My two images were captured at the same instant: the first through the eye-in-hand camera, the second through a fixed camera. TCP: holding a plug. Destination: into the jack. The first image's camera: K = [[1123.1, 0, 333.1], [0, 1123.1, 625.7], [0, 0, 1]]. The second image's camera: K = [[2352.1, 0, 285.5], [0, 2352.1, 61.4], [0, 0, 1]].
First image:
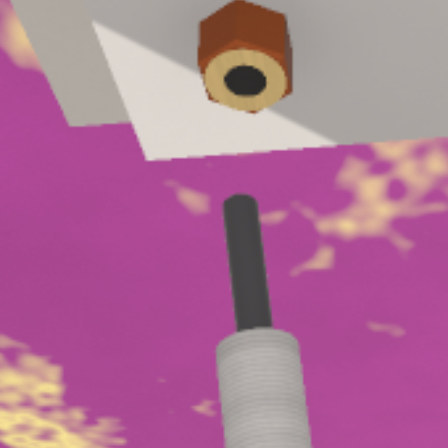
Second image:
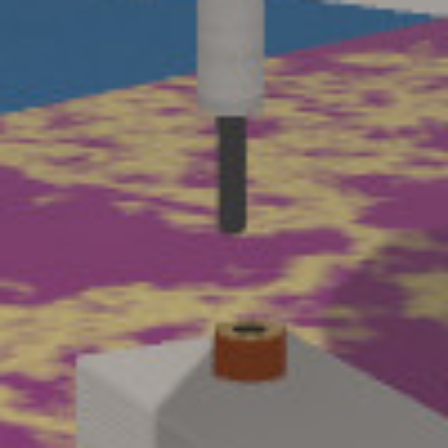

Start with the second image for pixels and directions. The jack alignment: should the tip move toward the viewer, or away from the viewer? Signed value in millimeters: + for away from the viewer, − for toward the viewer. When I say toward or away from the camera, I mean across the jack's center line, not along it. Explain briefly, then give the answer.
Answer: The second image: tip at (231, 231), jack at (250, 329)
The first image: tip at (239, 200), jack at (245, 81)
Let g be the gap along the axis, d the offset away from the second image's camera, and s the offset to the right in the second image
s ≈ -2.6 mm
In the second image it looks 13.0 mm out along the axis: 0.96 g + 0.29 d = 13.0
In the first image it looks -0.3 mm across the axis (right is positive): -0.96 d + 0.27 s = -0.3
Solving: g = 13.7 mm, d = -0.4 mm
Final answer: 0.4
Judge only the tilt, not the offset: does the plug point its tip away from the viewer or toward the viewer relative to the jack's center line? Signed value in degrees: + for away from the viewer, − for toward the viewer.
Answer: 8
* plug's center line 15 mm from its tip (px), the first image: (254, 323)
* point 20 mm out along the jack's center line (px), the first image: (241, 234)
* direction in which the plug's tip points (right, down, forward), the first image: [-0.12, -0.97, 0.23]
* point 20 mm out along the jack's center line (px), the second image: (251, 186)
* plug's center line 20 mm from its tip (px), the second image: (231, 91)
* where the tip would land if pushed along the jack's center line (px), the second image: (230, 330)
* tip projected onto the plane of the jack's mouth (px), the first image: (242, 98)
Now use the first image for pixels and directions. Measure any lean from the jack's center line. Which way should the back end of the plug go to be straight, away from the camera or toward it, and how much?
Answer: Toward the camera, 3 degrees.
